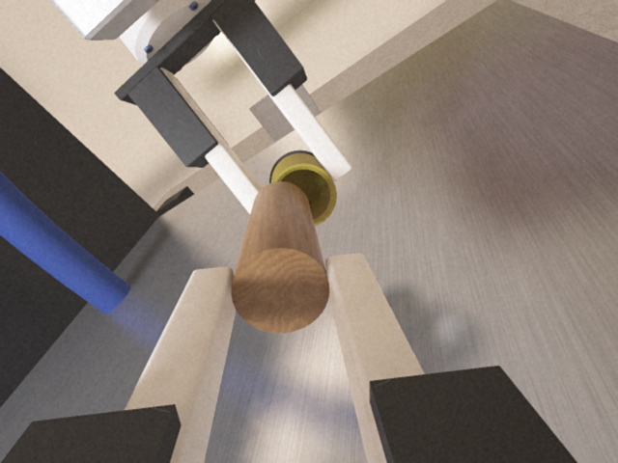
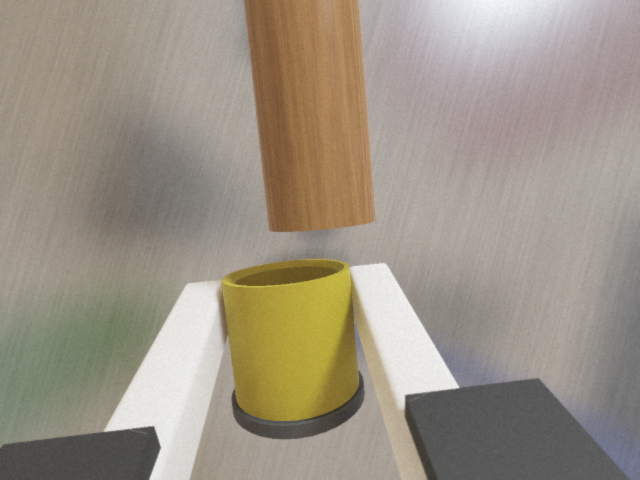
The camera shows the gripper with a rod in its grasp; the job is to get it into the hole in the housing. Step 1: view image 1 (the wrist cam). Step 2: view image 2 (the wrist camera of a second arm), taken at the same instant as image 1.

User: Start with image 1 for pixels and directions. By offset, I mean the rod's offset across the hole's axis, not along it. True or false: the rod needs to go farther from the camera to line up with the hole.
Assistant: False
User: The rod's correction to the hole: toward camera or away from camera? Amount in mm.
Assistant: Toward camera, 1.8 mm.
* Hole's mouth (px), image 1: [303, 197]
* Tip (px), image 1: [281, 209]
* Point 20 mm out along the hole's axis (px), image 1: [305, 207]
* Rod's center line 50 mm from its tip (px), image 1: [281, 245]
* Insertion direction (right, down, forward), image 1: [-0.08, -0.36, 0.93]
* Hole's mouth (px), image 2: [286, 271]
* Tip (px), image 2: [322, 225]
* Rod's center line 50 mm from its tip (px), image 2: [305, 48]
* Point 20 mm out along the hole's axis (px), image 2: [279, 207]
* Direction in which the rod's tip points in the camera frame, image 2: [0.09, 0.99, 0.11]
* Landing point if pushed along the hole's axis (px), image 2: [326, 270]
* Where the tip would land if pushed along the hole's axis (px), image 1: [281, 202]
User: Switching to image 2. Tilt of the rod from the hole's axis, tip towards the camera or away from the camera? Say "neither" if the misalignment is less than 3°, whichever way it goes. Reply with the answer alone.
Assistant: neither
